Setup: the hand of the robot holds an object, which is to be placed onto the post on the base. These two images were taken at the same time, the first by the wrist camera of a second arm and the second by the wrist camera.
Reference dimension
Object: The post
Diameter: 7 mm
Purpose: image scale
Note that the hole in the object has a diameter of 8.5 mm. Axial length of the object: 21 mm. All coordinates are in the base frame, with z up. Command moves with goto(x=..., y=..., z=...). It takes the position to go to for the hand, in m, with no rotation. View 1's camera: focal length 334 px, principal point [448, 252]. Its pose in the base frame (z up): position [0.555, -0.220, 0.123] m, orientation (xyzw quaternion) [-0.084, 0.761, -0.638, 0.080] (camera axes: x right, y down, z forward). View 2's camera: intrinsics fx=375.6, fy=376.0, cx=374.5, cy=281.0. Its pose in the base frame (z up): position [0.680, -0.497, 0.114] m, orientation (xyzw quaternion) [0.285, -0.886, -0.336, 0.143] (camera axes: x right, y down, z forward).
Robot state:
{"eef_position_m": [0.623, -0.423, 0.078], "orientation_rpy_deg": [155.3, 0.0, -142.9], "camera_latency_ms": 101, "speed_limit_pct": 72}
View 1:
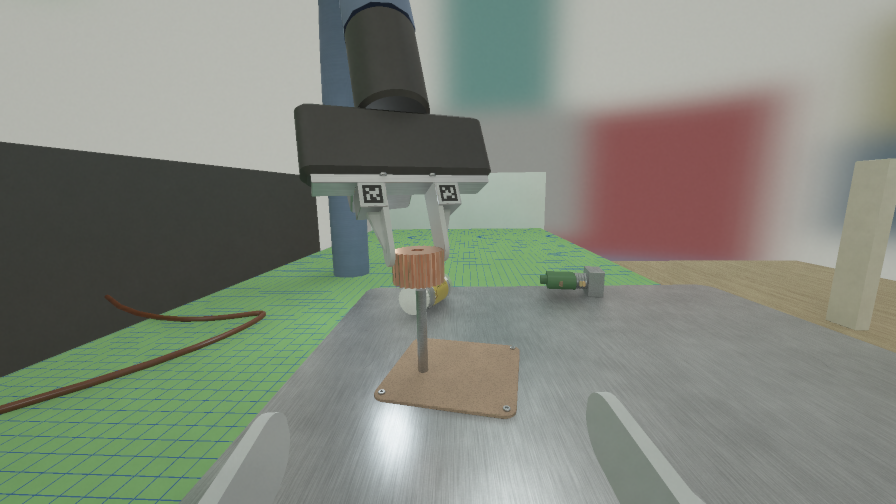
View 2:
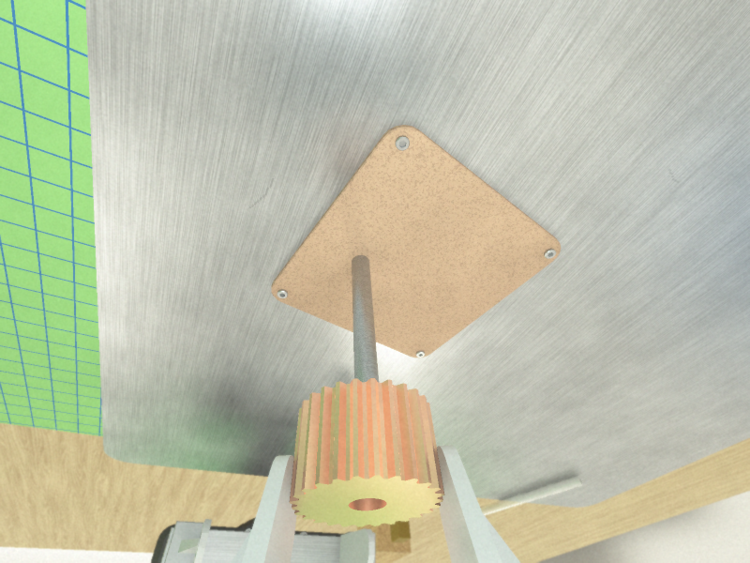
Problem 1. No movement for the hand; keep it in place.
goto(x=0.623, y=-0.423, z=0.078)
